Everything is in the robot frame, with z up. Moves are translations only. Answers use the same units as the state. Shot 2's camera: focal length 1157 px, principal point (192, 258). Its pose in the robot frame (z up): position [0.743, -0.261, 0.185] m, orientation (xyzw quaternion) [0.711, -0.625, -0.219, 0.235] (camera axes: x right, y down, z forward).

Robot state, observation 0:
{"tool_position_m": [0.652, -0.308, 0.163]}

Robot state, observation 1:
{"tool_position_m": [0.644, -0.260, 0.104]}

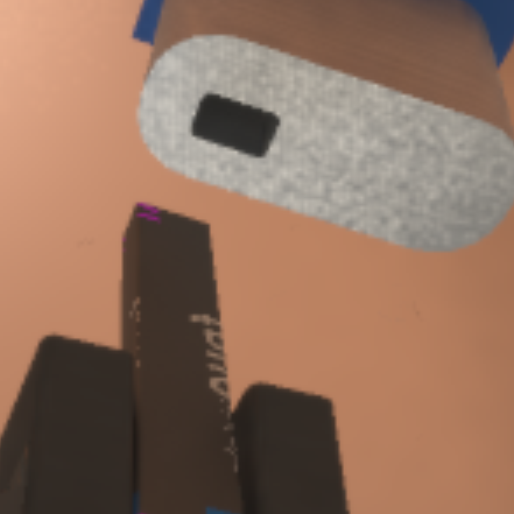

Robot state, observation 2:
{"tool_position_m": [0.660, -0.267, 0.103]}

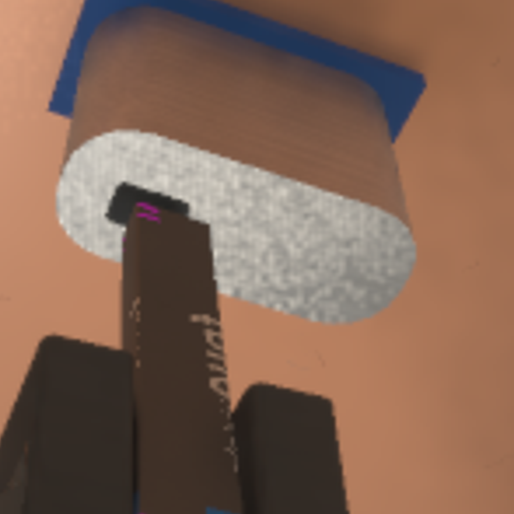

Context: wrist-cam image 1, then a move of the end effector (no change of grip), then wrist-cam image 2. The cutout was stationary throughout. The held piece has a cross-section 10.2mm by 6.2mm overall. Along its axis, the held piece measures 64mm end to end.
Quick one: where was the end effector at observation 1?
[0.644, -0.260, 0.104]

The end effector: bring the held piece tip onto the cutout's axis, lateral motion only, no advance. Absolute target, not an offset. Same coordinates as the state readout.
[0.649, -0.265, 0.103]
